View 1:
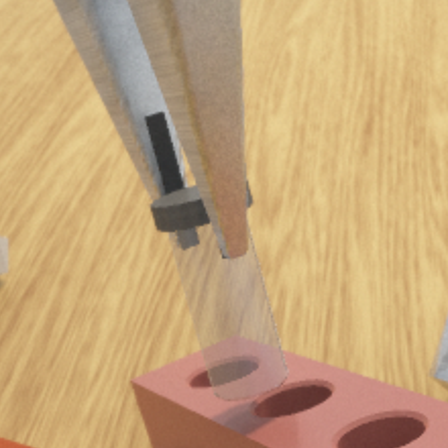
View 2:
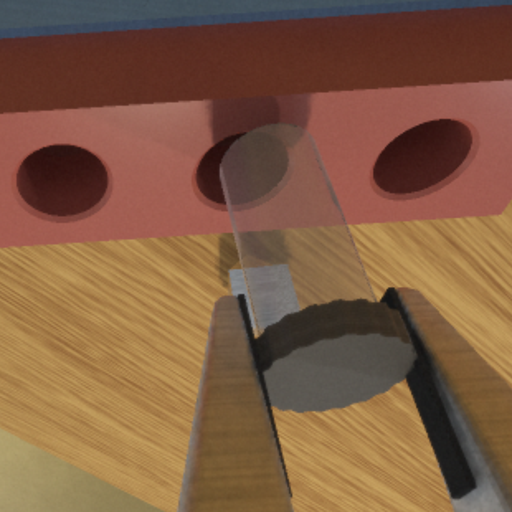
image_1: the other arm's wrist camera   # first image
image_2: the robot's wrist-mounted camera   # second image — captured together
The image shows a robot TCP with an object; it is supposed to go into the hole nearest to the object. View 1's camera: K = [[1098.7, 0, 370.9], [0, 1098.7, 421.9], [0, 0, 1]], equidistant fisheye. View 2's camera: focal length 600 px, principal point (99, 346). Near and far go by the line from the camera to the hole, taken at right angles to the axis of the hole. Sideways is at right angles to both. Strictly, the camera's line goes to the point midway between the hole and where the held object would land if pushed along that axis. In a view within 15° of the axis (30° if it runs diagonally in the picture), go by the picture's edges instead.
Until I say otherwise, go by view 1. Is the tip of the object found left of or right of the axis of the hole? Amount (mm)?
left, 8.9 mm

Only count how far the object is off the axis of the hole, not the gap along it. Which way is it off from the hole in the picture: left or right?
Left

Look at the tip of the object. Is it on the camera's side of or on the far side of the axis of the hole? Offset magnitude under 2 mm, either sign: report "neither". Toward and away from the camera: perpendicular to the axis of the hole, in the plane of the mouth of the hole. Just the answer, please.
neither

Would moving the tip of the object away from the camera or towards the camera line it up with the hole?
away

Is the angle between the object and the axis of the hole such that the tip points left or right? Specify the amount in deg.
0°
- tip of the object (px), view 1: (251, 386)
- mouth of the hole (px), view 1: (291, 398)
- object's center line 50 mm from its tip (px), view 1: (199, 195)
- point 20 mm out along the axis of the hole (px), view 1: (272, 325)
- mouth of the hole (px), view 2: (242, 174)
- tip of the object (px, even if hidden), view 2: (266, 161)
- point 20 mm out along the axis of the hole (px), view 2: (261, 240)
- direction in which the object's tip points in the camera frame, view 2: [-0.05, -0.83, 0.55]
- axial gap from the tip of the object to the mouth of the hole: 6.6 mm
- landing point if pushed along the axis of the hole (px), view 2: (260, 140)
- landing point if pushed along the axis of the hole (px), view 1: (258, 409)

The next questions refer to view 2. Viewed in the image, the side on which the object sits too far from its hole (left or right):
Right

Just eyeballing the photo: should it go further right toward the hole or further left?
It should go further left.

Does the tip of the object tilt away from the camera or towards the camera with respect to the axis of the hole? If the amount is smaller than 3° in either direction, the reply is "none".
none
